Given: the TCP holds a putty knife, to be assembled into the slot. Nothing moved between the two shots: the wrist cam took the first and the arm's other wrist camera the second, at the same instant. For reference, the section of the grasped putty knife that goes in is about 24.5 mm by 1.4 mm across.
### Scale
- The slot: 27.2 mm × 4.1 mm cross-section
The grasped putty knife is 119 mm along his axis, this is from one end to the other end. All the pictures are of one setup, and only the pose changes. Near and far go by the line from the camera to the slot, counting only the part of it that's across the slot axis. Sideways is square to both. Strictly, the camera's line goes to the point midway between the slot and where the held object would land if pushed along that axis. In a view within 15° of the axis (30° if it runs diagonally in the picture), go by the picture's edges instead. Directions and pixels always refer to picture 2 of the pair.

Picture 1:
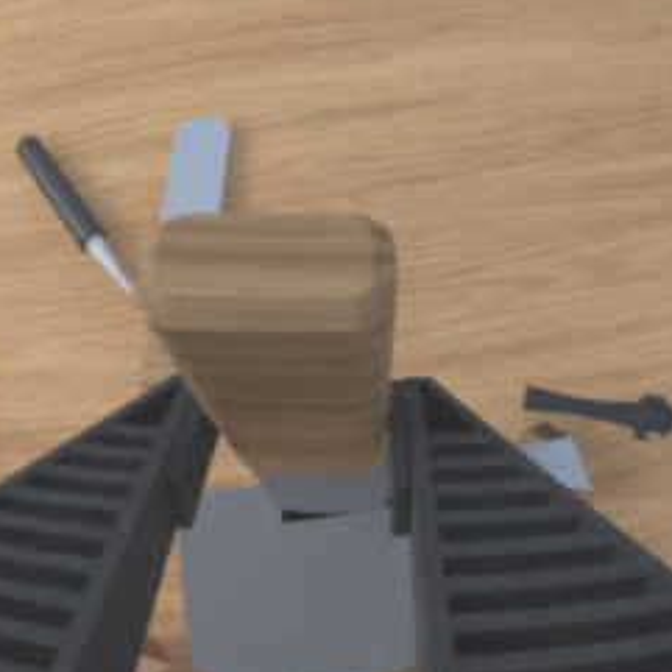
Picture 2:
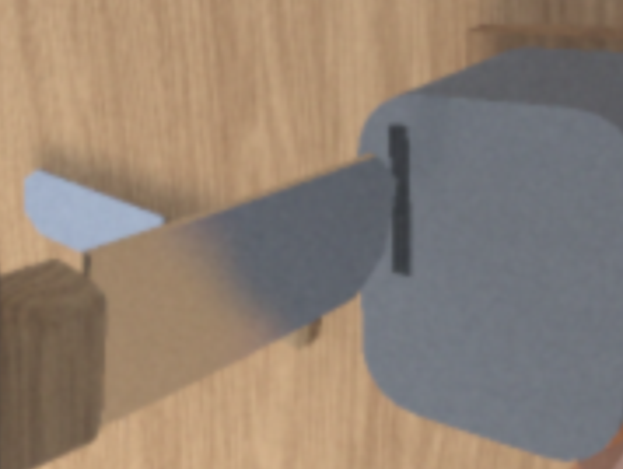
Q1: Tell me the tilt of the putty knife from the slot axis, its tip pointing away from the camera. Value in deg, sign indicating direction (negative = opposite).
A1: 2

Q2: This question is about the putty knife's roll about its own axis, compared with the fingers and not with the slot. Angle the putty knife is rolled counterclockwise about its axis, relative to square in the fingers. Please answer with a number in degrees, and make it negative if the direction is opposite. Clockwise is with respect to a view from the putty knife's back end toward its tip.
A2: 0

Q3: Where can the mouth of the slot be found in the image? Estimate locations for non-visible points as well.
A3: (400, 201)

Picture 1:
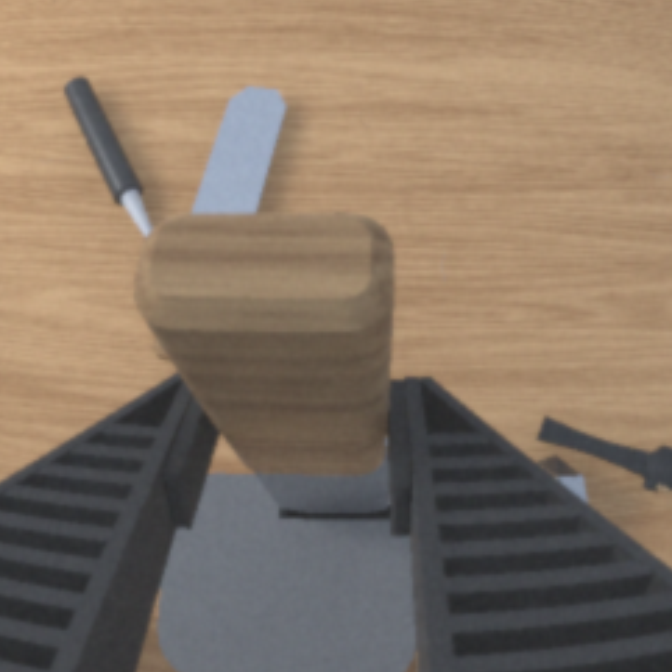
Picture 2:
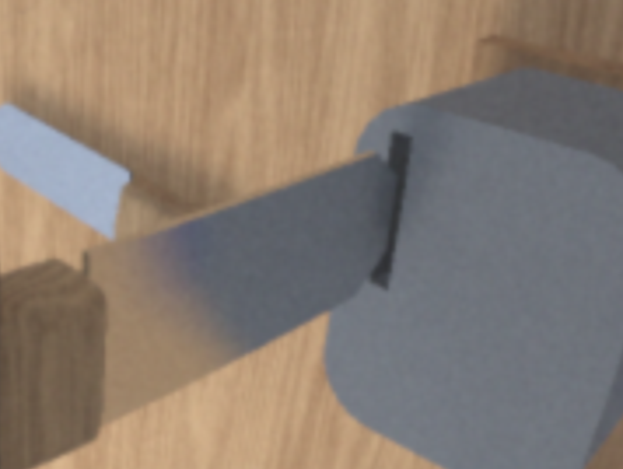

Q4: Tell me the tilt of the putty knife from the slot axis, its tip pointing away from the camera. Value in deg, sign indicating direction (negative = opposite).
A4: 0

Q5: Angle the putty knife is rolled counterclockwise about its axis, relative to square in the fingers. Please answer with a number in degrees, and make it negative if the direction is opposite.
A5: 0

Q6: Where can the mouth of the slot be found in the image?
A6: (390, 212)

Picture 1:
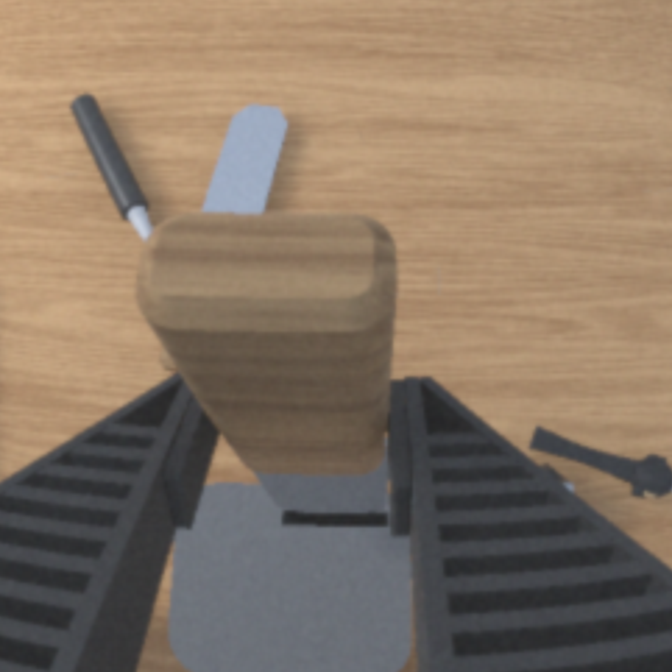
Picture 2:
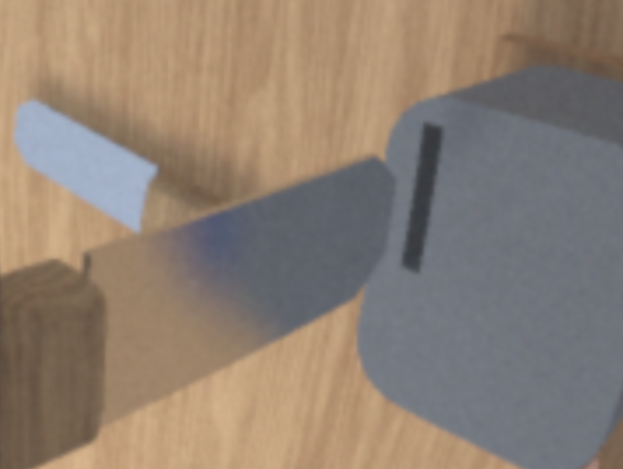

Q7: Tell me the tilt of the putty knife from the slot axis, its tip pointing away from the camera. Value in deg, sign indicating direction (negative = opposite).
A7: 0

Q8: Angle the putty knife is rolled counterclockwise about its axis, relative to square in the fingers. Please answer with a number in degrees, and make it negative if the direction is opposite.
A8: 0

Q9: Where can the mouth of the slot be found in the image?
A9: (422, 199)

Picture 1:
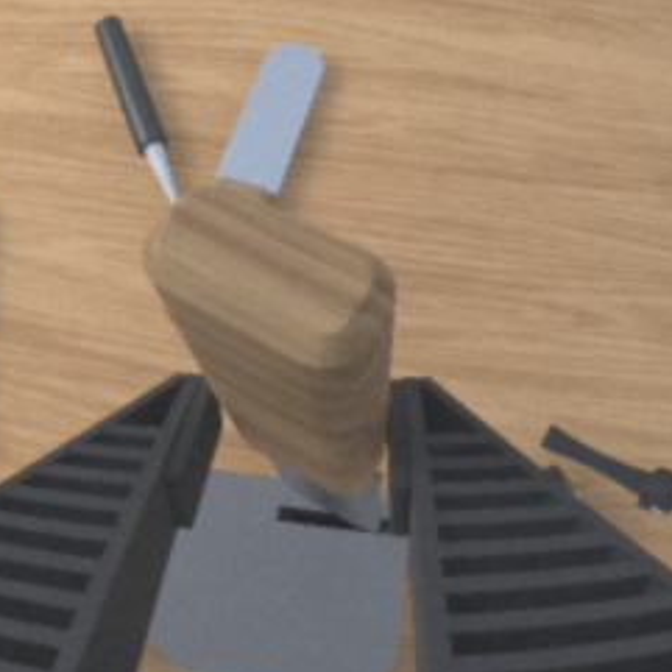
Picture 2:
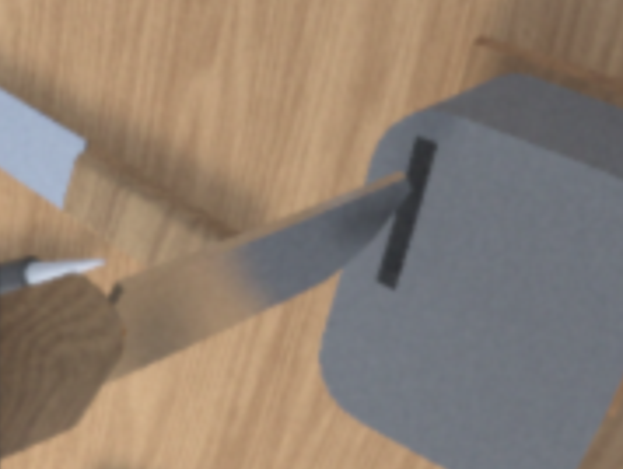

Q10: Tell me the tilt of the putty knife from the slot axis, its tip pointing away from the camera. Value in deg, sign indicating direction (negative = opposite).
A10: -6

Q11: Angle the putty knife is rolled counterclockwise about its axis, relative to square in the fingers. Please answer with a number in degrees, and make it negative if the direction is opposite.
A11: -28

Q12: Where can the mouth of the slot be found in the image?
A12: (406, 215)

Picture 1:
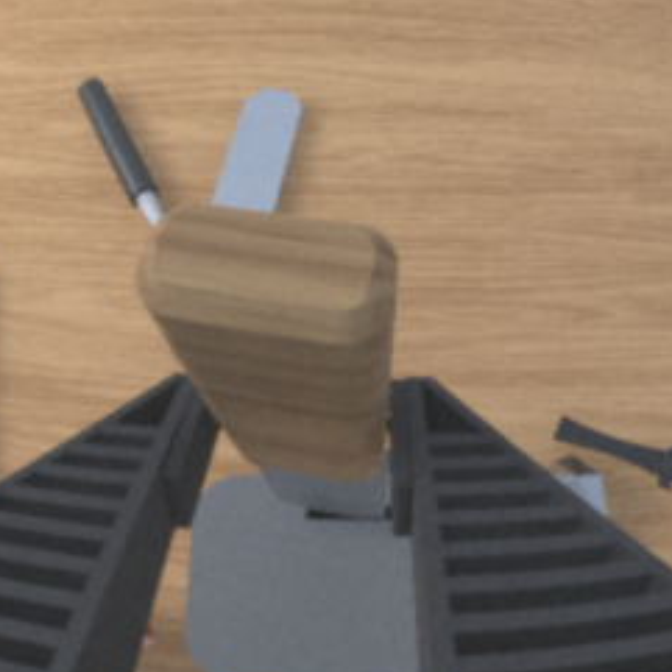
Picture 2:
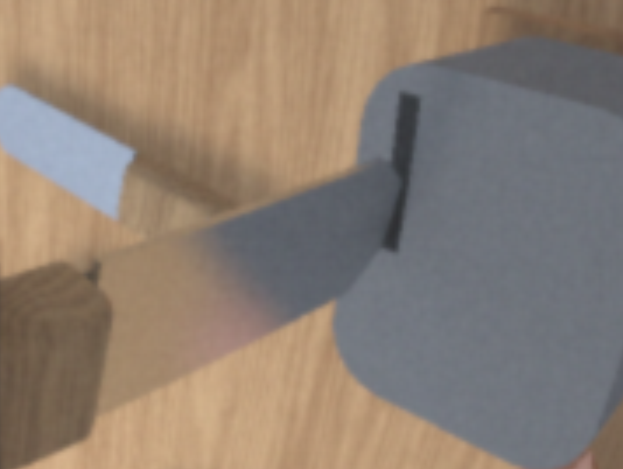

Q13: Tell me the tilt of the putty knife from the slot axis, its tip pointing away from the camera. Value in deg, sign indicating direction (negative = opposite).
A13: 0

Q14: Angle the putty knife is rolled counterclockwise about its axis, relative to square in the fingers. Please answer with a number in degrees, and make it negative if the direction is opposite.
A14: -9

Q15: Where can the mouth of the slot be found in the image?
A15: (399, 174)
